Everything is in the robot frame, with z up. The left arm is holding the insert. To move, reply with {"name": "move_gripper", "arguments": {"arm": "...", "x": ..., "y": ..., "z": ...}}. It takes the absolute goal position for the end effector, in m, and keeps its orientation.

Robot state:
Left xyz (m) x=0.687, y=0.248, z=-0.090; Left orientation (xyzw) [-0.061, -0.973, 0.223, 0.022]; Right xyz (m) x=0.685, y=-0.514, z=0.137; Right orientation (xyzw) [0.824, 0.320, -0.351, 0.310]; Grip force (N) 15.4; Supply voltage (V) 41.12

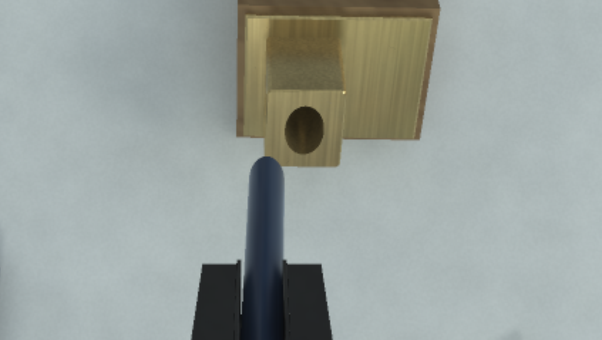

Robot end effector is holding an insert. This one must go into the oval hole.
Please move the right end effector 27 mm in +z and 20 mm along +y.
{"name": "move_gripper", "arguments": {"arm": "right", "x": 0.685, "y": -0.494, "z": 0.164}}
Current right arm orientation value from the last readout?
[0.824, 0.320, -0.351, 0.310]
